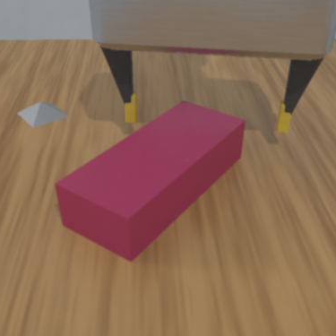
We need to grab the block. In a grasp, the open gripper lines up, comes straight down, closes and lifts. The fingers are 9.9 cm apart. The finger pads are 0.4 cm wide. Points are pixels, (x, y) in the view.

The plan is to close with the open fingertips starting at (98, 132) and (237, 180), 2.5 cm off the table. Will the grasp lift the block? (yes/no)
yes
